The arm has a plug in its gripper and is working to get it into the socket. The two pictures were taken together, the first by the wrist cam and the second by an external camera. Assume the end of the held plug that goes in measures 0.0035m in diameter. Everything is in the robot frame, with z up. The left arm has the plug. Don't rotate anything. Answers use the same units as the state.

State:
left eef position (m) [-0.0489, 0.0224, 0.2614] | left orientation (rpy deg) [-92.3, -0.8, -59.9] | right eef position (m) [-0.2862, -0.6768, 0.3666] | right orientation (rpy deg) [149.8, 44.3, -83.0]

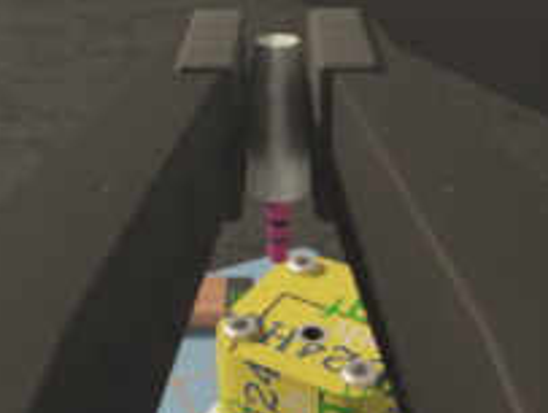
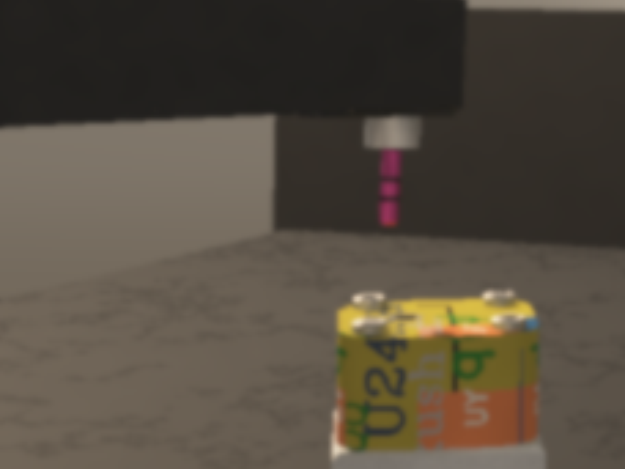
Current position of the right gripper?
[-0.2862, -0.6768, 0.3666]
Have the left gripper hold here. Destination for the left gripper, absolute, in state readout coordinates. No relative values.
[-0.0489, 0.0224, 0.2614]
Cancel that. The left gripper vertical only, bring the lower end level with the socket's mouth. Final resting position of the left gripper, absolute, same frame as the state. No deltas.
[-0.0489, 0.0224, 0.2454]
